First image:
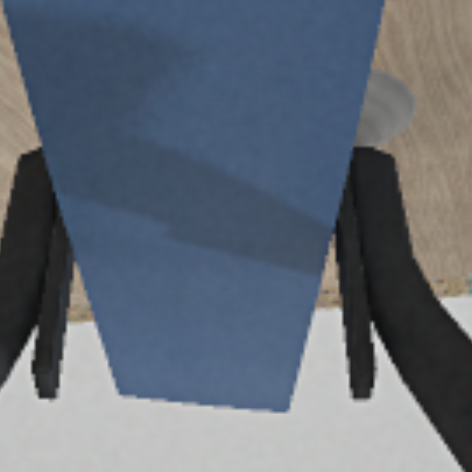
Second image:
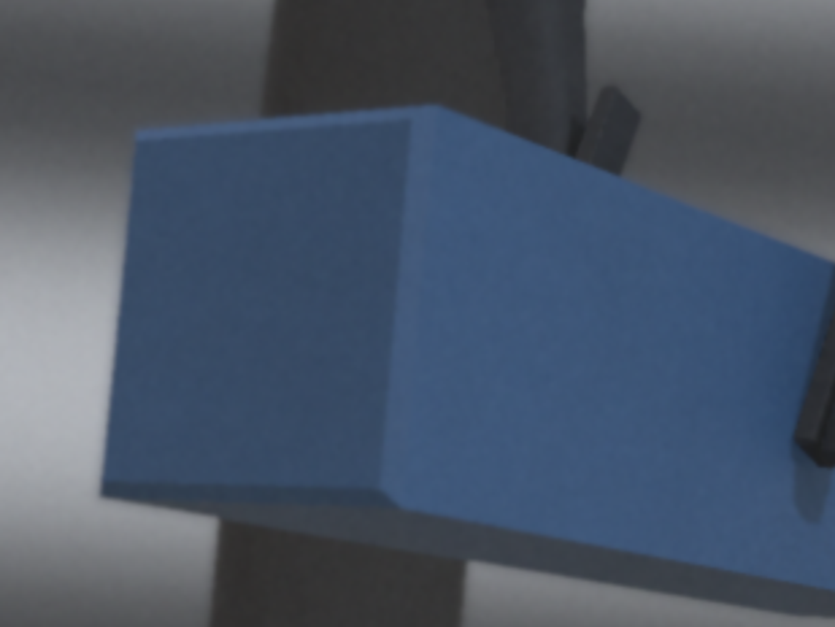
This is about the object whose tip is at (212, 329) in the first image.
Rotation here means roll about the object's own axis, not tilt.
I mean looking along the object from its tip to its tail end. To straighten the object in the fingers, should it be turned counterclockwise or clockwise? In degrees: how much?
clockwise, 6 degrees
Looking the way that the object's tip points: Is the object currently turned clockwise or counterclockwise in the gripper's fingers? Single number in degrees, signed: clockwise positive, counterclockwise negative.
+6
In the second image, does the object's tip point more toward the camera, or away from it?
toward
